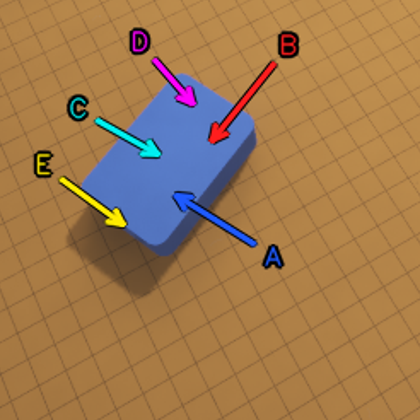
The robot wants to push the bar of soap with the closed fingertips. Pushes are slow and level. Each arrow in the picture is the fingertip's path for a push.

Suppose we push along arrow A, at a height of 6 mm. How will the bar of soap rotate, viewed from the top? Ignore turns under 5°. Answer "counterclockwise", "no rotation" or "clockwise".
clockwise

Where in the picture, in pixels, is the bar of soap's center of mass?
(173, 163)

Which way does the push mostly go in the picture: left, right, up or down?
left

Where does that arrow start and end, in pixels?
From (253, 243) to (176, 195)
